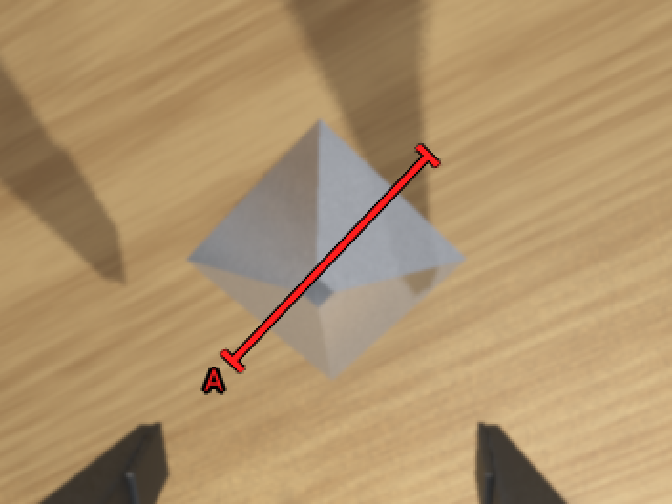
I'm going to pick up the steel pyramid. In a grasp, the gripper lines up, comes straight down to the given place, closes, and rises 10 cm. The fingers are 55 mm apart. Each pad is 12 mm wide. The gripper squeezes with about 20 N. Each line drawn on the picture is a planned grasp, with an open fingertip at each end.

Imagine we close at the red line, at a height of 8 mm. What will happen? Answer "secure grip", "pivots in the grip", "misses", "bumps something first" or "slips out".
slips out
